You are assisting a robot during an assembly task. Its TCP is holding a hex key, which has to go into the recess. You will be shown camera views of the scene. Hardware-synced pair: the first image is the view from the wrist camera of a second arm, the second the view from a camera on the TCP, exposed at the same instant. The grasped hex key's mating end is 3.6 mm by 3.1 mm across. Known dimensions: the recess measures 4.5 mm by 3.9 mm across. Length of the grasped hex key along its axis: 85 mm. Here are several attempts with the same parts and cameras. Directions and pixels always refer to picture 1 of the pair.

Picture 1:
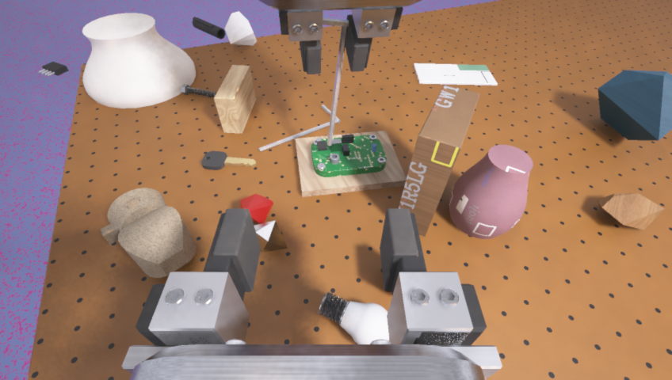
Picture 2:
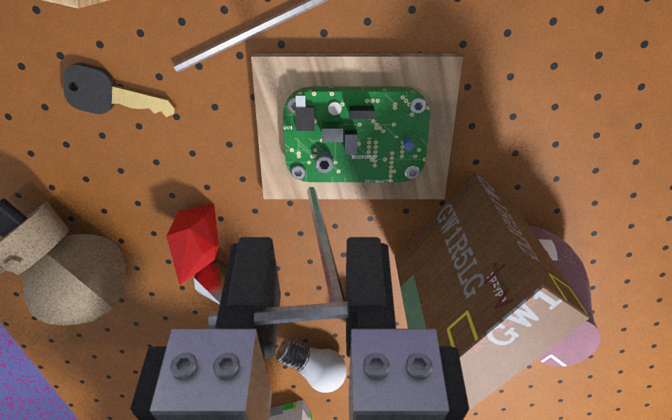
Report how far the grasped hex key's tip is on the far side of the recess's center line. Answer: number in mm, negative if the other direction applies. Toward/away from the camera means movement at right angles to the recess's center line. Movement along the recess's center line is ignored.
-4.6
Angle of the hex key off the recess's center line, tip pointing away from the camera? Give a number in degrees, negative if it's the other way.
-9
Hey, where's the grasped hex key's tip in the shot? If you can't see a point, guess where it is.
[329, 144]
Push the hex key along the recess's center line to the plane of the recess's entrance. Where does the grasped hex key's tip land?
[329, 160]

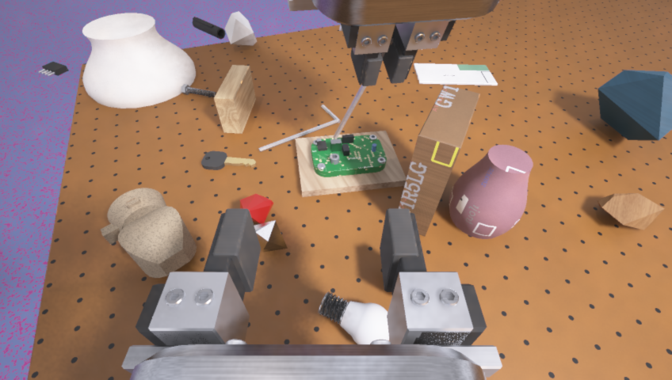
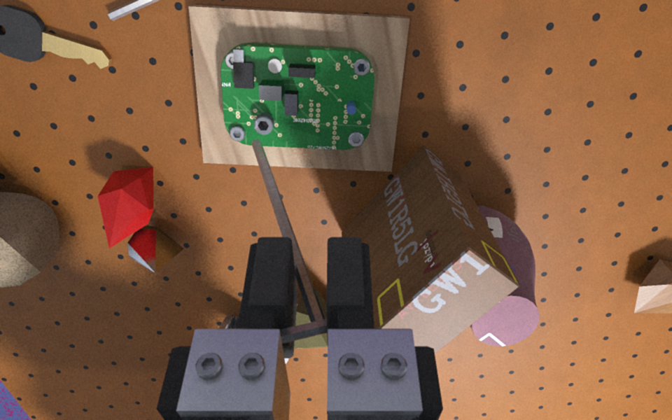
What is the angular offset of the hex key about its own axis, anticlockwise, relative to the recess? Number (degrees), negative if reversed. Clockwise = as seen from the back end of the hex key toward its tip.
+2
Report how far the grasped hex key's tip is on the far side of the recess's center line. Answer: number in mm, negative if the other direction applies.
0.0
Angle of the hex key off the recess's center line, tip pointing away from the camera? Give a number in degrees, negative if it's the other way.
+8
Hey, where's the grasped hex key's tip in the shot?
[335, 137]
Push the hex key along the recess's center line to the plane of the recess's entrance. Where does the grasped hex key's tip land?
[334, 156]

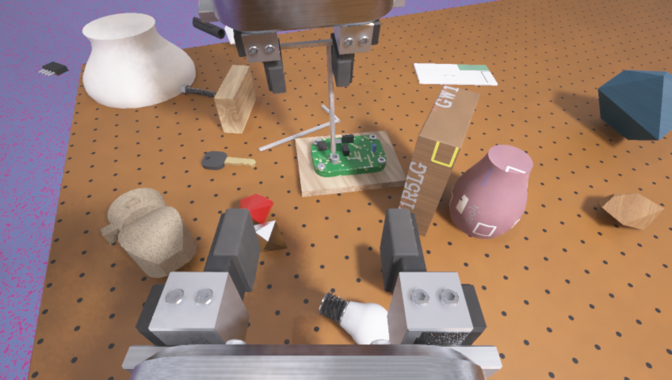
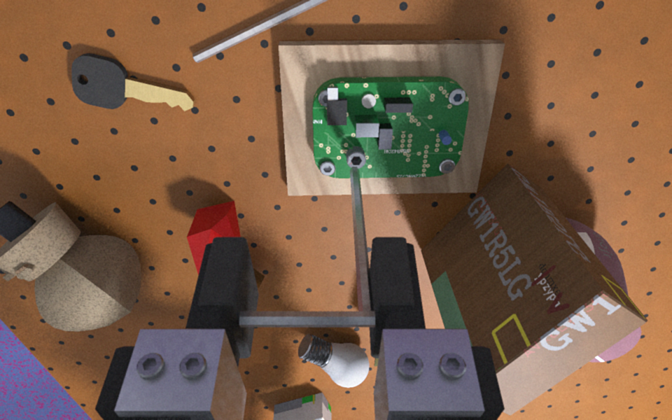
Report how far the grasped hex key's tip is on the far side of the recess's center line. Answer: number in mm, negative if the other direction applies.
-1.4
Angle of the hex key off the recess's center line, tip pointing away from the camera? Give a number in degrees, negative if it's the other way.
-3
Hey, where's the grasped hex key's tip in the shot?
[333, 152]
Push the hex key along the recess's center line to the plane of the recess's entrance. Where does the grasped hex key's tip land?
[333, 157]

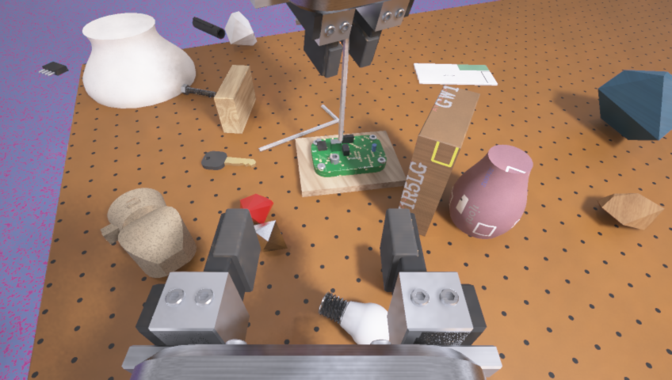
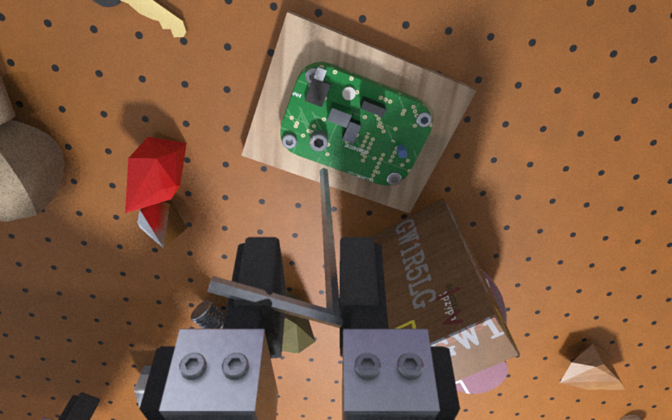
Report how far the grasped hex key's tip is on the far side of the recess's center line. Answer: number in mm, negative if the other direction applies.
-2.4
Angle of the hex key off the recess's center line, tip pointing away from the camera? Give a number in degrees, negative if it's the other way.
-2
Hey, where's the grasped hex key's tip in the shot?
[340, 140]
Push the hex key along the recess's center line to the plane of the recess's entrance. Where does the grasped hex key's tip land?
[339, 158]

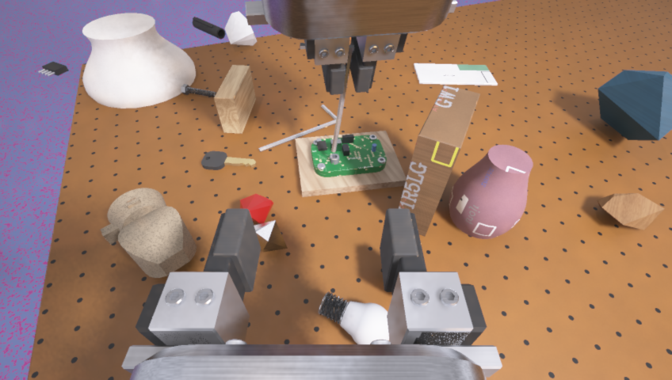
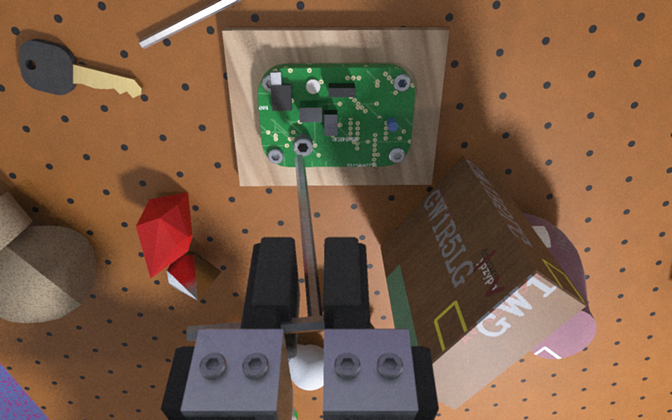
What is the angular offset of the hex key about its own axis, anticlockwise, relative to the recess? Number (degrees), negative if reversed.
0
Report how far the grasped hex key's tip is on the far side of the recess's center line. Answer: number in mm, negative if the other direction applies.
-1.6
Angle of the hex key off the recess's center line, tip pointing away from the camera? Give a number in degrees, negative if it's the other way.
+3
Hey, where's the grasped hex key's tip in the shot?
[333, 151]
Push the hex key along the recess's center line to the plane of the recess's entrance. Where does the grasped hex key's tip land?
[333, 157]
